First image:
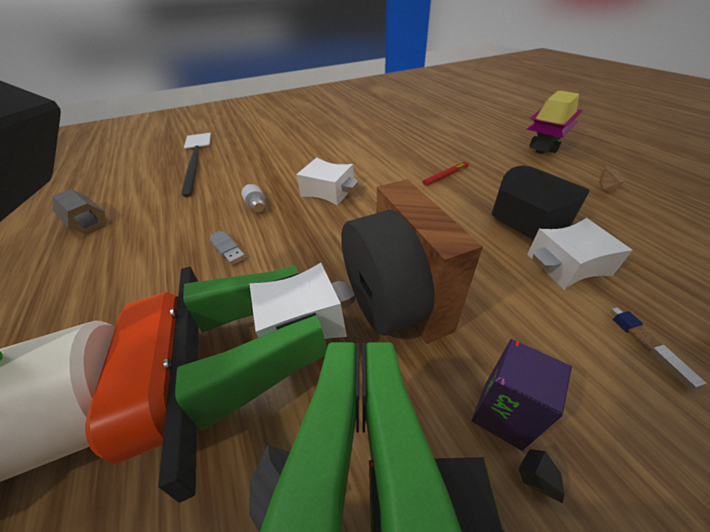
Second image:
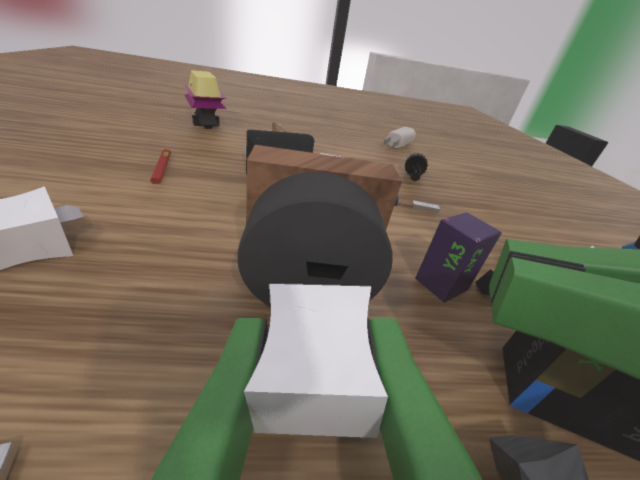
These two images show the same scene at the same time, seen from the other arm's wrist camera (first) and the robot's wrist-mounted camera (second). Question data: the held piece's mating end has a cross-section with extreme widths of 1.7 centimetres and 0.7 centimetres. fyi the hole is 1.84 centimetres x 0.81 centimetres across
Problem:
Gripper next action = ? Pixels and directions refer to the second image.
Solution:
Tilt the held piece's tail end 2.2 degrees right, pivoting on its leading end. Turn it 8.2 degrees clockwise, as seen from its tail end. Move the held piece 2.5 mm right and 2.8 mm closer to the camera. Then slide it straight in.
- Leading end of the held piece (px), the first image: x=351, y=292
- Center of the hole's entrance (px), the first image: x=365, y=286
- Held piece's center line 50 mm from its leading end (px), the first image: x=262, y=321
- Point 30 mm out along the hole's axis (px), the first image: x=313, y=304
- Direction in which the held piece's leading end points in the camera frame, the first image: [0.93, -0.28, 0.23]
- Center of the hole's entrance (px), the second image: x=325, y=270
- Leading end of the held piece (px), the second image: x=320, y=288
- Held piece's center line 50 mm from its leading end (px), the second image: x=315, y=411
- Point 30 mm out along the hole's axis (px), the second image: x=327, y=326
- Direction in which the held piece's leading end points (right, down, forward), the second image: [0.04, -0.58, 0.81]
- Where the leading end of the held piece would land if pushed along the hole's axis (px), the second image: x=320, y=275
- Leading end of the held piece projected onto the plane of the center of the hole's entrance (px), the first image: x=364, y=287
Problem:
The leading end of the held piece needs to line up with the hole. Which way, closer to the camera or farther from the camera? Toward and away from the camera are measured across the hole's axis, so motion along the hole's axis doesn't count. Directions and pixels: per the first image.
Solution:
Closer
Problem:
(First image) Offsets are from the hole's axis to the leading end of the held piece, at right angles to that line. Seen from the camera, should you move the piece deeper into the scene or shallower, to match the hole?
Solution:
Shallower
